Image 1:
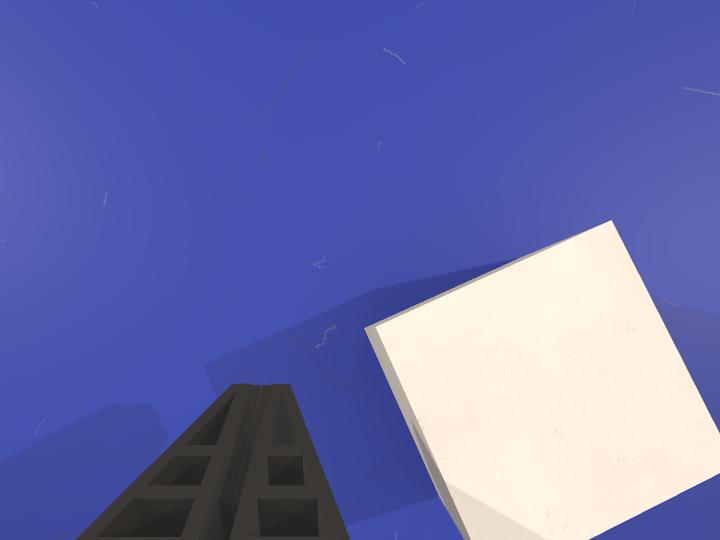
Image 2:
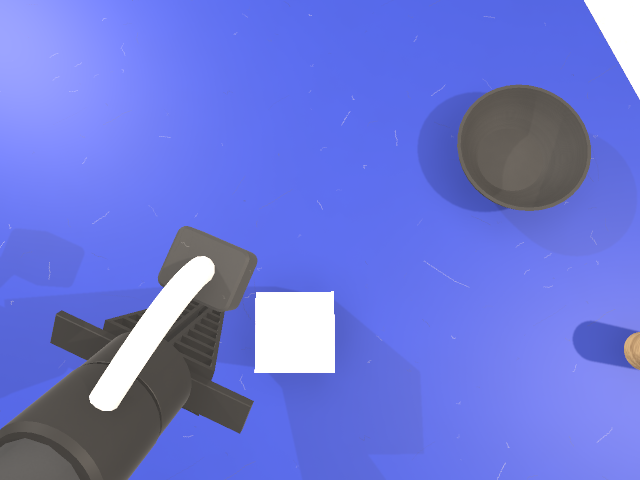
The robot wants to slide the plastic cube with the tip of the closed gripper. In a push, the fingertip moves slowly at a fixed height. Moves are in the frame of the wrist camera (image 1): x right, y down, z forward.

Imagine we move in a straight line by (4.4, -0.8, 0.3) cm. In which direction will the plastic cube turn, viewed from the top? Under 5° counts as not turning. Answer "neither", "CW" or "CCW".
CW

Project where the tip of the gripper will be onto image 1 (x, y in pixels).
(453, 369)

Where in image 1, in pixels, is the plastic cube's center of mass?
(510, 382)
